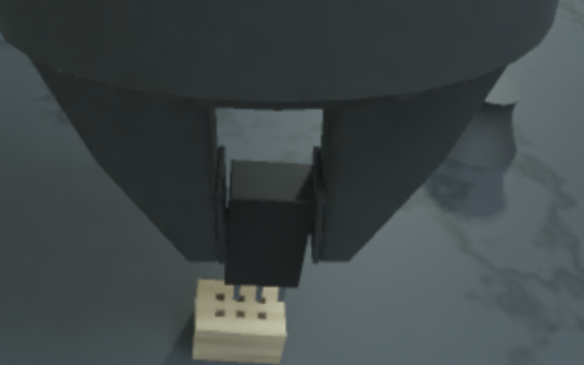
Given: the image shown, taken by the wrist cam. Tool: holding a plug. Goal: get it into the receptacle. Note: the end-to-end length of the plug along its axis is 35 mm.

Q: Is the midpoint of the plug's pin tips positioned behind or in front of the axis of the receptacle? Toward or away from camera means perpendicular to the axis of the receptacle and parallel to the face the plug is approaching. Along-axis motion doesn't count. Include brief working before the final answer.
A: Tip at (258, 289), receptacle at (240, 306)
Gap along the axis ≈ 8.6 mm
Pushed straight in, it lands at (253, 313)
Its miss has a component of 5.0 px toward the viewer
Scale that way ≈ 3.11 px/mm
Offset = 5.0 / 3.11 = 1.6 mm
Answer: In front
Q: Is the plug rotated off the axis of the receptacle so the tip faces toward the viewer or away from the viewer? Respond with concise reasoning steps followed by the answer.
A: If it were straight, the plug would be seen about 43° from end-on
It's seen about 38° from end-on
Its top leans 43 - 38 = 5° toward the viewer, so its tip points away from the viewer
Answer: Away
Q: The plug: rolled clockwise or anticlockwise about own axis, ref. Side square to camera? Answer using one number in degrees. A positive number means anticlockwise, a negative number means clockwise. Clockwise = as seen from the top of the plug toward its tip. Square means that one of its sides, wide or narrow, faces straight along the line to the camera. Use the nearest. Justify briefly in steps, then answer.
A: Across its tip, its midline runs from (233, 288) to (283, 290)
Square to the camera, that would run from (233, 286) to (282, 292)
So it's rolled about 6° anticlockwise
Answer: +6
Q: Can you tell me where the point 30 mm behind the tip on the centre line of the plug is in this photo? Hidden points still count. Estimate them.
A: (269, 198)
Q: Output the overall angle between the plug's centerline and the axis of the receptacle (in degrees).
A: 5°
